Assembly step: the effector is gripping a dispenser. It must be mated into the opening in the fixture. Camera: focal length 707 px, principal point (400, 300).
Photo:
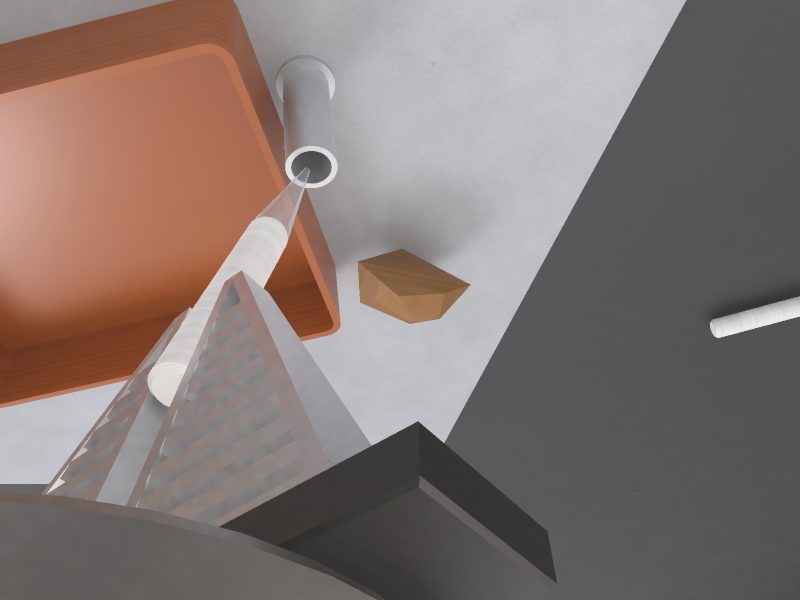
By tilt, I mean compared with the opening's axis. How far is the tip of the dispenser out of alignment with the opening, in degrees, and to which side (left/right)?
13 degrees, right
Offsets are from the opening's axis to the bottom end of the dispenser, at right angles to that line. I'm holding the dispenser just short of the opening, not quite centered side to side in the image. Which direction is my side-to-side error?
Leftward.
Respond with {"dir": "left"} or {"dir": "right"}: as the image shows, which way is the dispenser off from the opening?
{"dir": "left"}
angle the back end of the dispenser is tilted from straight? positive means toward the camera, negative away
+18°
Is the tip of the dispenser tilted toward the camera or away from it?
away
